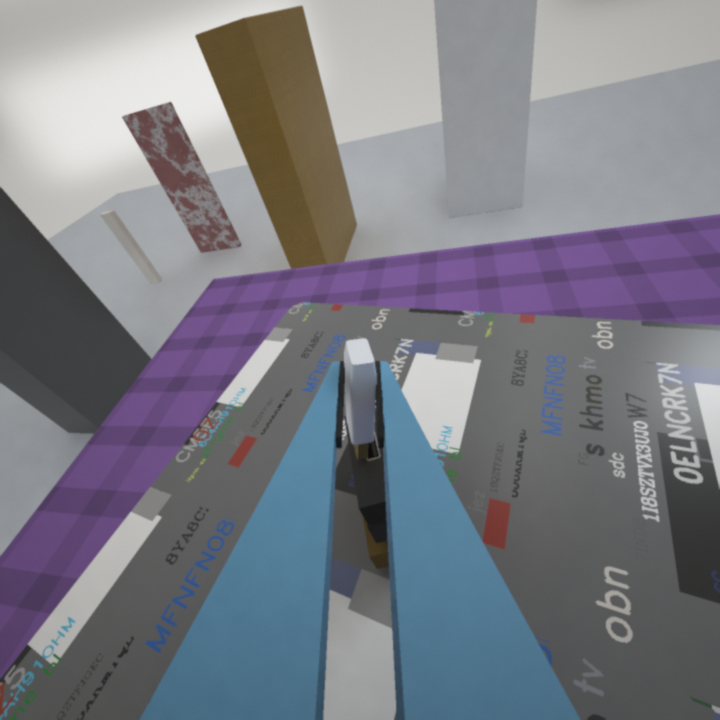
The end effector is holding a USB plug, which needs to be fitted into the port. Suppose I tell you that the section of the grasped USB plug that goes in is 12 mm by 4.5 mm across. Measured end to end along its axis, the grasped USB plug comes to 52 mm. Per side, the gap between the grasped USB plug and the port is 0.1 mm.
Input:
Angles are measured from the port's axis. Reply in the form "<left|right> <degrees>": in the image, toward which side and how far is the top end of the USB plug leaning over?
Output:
right 13.3
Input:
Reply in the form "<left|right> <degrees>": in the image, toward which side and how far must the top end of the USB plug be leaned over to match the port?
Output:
left 13.3
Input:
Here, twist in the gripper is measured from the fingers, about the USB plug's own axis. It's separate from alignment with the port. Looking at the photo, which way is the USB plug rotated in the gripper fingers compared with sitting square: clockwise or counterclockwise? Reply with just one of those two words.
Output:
counterclockwise
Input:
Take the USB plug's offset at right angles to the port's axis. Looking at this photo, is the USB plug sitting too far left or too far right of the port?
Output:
It's sitting too far left.
